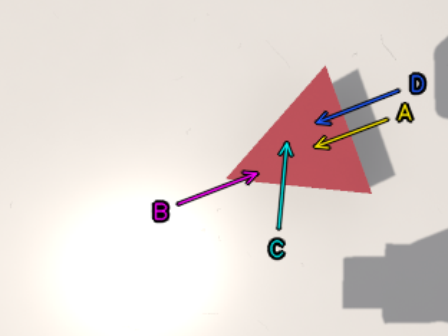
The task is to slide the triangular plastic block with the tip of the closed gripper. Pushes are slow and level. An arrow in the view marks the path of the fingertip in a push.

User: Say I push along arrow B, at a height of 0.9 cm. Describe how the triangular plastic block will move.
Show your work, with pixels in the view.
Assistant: The push goes from [178, 204] to [256, 173].
In the view, it goes mostly right.
The center of mass is at [307, 151].
The push's line passes through the center of mass.
Pushing right, through the center of mass, slides it with almost no turn.
Answer: It slides along with almost no turn.
